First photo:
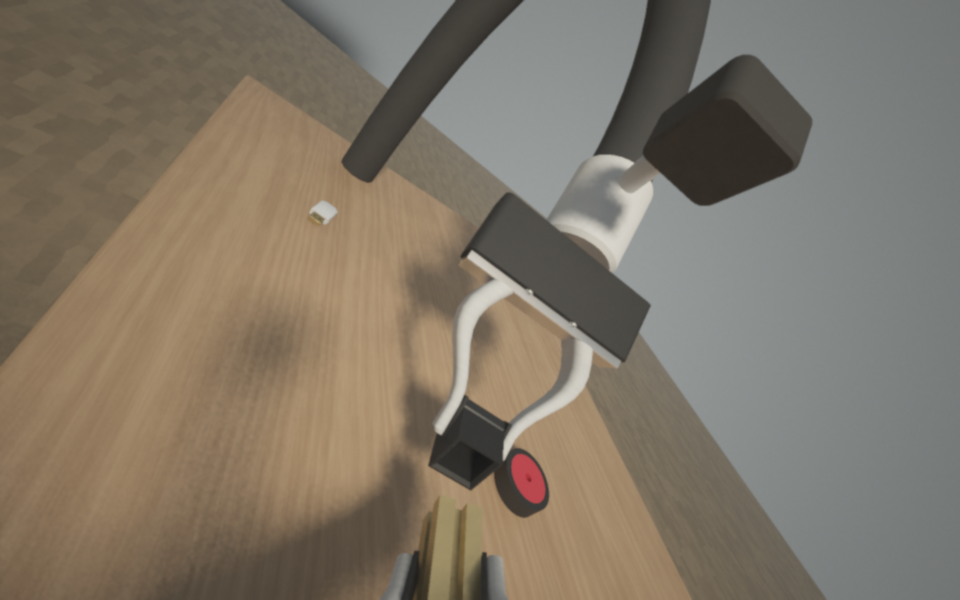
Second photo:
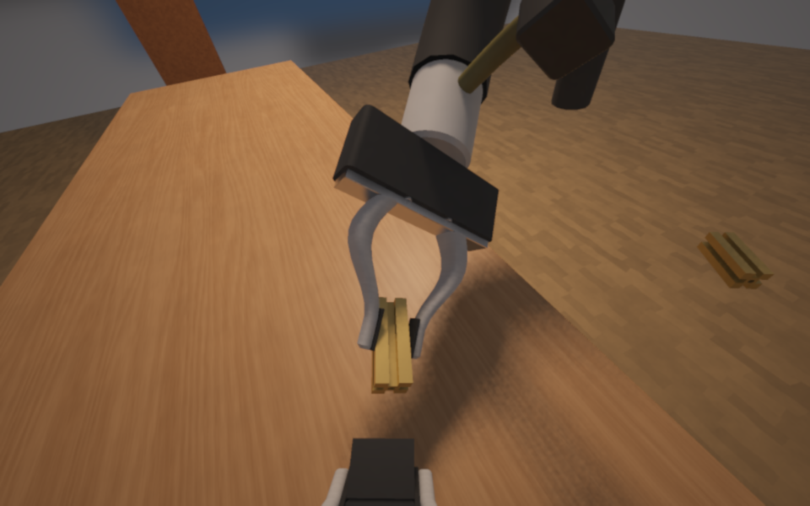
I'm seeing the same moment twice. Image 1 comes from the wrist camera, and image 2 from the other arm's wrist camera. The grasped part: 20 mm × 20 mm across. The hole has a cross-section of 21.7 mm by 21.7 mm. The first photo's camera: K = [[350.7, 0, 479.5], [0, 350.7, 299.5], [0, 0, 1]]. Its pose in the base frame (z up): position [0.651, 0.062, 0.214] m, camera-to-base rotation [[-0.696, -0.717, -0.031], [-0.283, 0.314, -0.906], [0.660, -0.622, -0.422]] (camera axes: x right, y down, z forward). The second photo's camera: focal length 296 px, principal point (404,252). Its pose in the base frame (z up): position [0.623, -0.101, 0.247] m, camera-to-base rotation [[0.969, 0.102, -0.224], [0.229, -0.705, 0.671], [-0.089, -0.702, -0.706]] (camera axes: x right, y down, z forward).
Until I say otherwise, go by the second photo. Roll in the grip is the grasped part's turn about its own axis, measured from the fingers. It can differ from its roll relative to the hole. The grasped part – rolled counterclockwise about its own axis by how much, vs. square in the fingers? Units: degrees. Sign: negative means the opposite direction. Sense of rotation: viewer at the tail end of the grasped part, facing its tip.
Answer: -25
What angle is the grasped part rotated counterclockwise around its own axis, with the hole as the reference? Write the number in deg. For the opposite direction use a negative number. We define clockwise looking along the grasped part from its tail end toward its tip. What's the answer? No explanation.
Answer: 11
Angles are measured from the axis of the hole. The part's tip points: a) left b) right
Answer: b
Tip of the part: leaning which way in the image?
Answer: Right
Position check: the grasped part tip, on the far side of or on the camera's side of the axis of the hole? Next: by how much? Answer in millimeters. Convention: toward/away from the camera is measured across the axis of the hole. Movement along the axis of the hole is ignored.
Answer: 0.6 mm to the far side
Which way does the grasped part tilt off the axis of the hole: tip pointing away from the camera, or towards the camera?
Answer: Away
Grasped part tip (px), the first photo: (452,514)
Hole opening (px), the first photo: (464,465)
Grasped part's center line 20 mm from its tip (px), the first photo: (448,564)
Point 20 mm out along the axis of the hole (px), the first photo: (459,502)
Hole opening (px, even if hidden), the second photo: (384,444)
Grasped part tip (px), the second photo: (391,388)
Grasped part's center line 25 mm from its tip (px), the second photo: (389,344)
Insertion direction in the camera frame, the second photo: [-0.01, 0.74, -0.67]
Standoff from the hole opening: 26.1 mm
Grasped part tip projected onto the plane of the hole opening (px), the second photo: (389,444)
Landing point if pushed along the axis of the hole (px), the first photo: (460,463)
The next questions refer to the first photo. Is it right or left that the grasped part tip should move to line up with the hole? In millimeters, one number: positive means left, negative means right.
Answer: -2.2
